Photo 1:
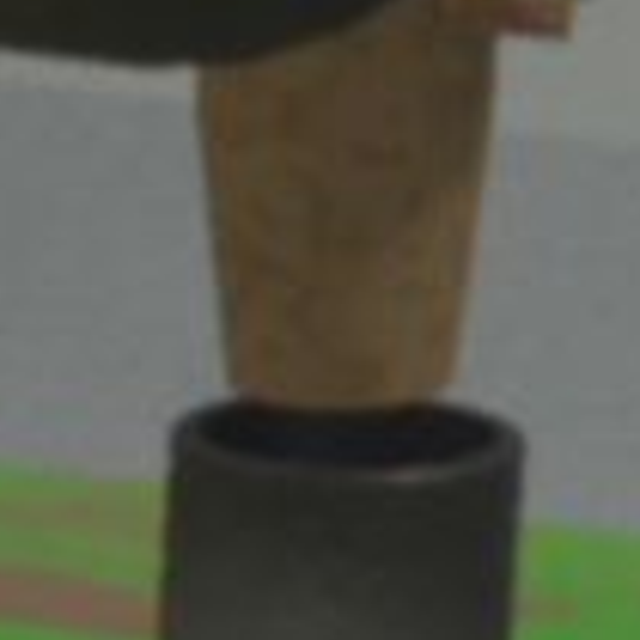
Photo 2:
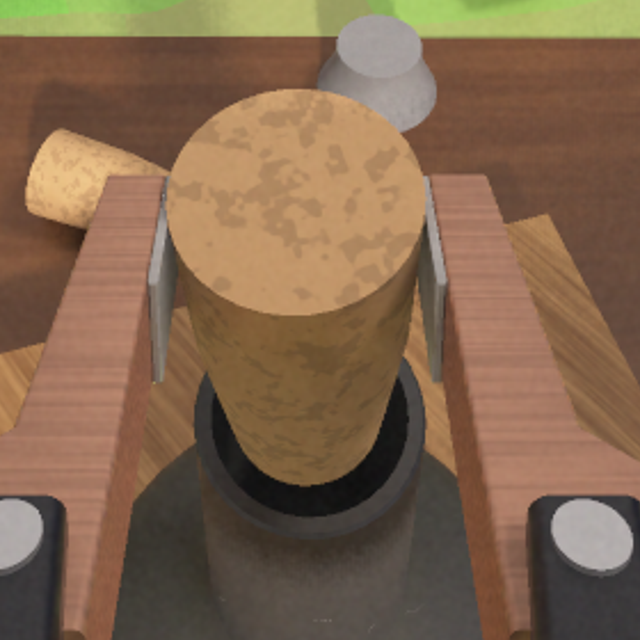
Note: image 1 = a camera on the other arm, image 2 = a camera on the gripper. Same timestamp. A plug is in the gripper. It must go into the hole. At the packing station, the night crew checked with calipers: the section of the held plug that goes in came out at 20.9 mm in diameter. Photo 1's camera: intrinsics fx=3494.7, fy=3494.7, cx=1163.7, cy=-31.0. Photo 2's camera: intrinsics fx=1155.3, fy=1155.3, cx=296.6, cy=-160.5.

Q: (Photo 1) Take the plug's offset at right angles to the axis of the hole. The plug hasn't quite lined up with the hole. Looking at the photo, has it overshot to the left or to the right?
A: It has overshot to the left.
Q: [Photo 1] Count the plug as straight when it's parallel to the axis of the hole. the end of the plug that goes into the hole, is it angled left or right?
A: right
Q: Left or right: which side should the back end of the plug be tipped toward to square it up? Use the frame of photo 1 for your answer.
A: Right
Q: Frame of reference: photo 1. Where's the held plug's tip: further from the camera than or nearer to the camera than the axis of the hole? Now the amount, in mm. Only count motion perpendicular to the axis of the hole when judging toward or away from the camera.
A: 1.0 mm nearer
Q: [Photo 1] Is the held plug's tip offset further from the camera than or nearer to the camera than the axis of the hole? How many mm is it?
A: 1.0 mm nearer
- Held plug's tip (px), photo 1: [340, 378]
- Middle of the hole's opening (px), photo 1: [350, 430]
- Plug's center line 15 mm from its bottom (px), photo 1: [344, 176]
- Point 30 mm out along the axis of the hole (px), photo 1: [377, 24]
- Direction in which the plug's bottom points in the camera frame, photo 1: [-0.05, 0.99, 0.13]
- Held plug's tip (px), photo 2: [306, 405]
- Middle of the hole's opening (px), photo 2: [309, 411]
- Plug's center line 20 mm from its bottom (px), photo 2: [301, 308]
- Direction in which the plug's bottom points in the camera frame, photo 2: [0.03, 0.77, 0.63]
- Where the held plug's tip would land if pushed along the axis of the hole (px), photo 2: [306, 423]
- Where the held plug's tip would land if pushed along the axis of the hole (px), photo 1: [337, 433]
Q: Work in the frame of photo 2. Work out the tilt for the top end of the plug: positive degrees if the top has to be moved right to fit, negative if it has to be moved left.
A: +2°
